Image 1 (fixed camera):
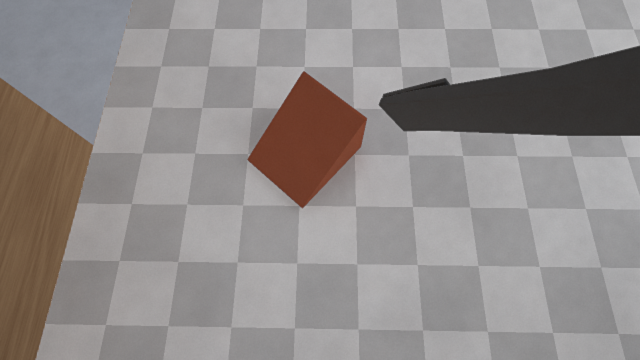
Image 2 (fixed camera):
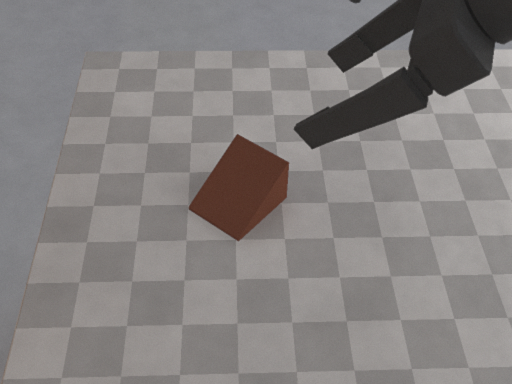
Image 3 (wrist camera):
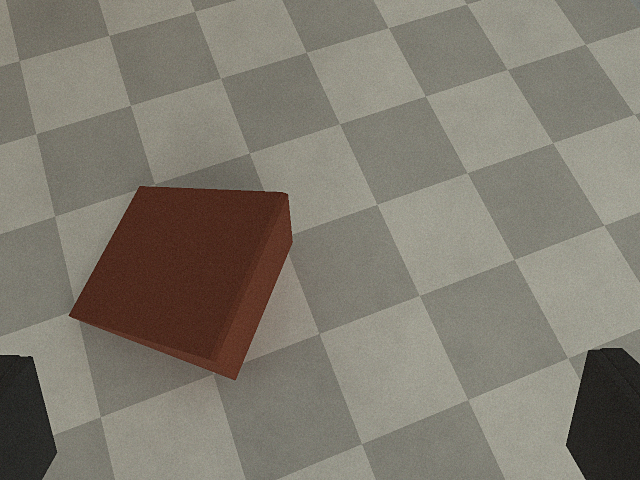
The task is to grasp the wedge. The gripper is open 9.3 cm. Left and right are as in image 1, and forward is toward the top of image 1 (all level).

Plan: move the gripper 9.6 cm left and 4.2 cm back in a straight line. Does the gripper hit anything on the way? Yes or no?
No
